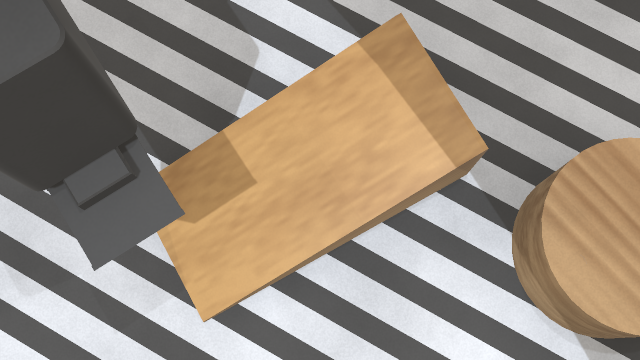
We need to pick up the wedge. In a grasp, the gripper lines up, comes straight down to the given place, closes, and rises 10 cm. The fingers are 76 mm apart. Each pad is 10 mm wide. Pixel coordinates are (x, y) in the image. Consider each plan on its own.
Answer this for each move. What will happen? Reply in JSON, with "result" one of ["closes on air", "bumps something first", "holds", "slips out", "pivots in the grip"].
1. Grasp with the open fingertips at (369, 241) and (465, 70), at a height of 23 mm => {"result": "slips out"}
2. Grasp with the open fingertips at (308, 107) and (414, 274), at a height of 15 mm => {"result": "bumps something first"}
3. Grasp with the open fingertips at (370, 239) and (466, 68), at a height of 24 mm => {"result": "slips out"}
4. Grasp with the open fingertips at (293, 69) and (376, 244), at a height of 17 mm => {"result": "holds"}
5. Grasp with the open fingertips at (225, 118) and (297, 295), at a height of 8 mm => {"result": "holds"}
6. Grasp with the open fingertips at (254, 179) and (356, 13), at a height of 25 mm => {"result": "slips out"}
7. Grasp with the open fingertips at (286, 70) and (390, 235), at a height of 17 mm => {"result": "holds"}
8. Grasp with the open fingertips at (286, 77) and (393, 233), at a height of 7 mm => {"result": "holds"}
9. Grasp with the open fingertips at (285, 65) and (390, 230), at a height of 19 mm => {"result": "holds"}
